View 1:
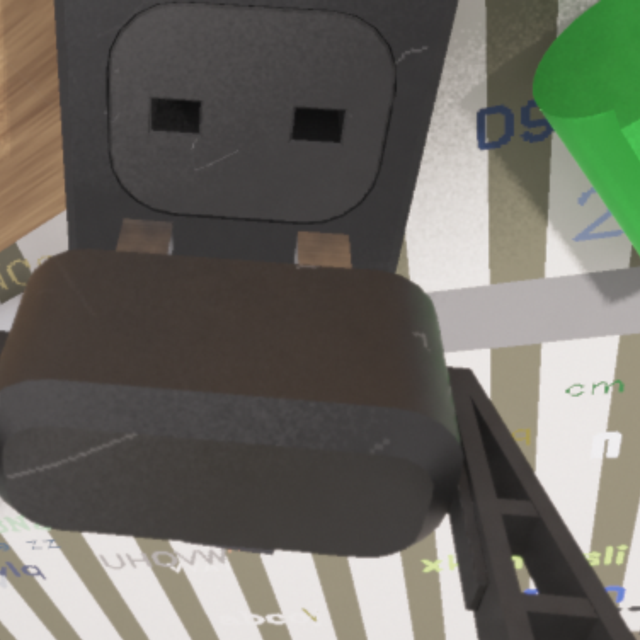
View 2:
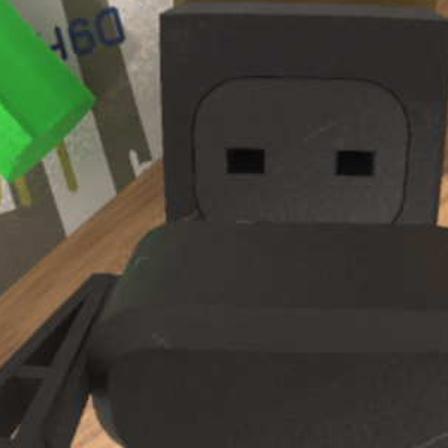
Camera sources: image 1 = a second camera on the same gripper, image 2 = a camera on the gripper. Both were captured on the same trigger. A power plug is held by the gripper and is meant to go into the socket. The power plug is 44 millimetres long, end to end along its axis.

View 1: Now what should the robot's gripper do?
Move the power plug 0.0005 m farther from the camera. Then guide it straight in.
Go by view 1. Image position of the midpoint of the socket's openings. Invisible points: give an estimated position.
(246, 121)
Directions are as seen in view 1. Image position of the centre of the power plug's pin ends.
(234, 238)
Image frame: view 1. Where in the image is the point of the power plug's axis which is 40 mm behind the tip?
(215, 463)
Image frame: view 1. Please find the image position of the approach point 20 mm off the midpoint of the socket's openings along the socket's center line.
(241, 187)
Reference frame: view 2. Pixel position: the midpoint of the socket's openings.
(300, 163)
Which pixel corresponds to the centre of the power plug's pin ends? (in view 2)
(304, 233)
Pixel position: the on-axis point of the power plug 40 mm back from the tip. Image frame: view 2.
(309, 389)
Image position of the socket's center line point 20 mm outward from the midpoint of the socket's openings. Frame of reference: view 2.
(301, 198)
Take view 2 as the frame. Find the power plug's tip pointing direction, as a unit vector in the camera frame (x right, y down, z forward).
[0.00, -0.36, 0.93]
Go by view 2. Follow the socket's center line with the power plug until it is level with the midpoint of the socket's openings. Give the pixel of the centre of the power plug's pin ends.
(302, 165)
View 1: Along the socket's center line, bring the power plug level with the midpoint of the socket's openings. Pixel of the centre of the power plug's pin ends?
(244, 118)
